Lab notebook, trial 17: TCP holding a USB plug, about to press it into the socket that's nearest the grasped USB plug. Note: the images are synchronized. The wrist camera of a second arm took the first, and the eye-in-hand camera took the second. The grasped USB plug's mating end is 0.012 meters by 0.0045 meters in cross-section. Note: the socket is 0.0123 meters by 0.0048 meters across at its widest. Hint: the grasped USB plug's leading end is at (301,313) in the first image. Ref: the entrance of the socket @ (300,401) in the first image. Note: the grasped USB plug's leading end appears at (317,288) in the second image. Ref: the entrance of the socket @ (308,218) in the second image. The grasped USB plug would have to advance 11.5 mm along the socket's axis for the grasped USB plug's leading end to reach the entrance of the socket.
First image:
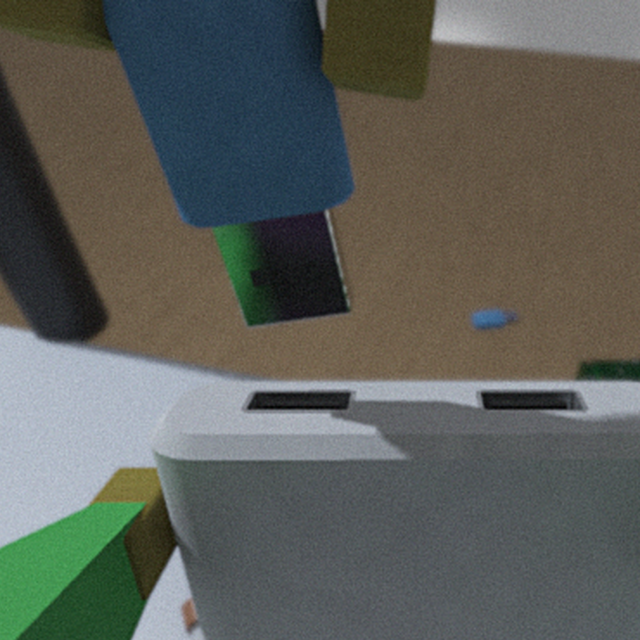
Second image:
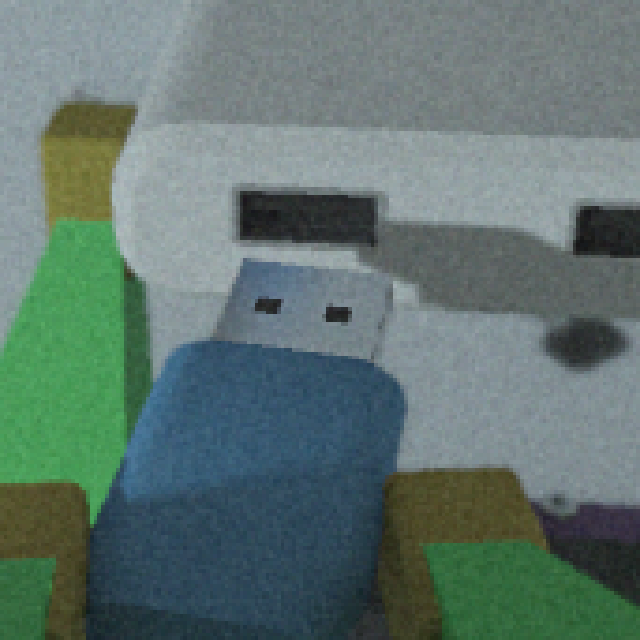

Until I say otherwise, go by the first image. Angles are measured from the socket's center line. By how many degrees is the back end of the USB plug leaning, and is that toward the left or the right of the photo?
10°, toward the left.
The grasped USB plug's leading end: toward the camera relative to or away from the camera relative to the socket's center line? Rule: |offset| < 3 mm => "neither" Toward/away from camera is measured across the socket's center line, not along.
neither
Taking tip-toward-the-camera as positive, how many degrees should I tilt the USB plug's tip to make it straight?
5 degrees
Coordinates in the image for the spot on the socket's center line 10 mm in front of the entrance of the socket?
(291,325)
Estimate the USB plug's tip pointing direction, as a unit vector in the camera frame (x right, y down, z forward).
[0.13, 0.80, 0.59]
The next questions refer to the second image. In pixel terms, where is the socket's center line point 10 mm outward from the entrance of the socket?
(301,277)
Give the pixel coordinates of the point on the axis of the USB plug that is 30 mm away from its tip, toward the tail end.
(222,582)
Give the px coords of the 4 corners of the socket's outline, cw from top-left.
(236,190), (381,196), (377,246), (237,239)
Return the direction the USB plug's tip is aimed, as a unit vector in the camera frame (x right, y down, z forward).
[0.22, -0.64, 0.74]
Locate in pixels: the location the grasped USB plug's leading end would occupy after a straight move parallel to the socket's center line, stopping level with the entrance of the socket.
(323,219)
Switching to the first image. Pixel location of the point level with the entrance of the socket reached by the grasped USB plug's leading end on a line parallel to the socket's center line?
(310,401)
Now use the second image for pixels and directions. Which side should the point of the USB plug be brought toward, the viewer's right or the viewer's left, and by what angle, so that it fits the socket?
The viewer's left, 8°
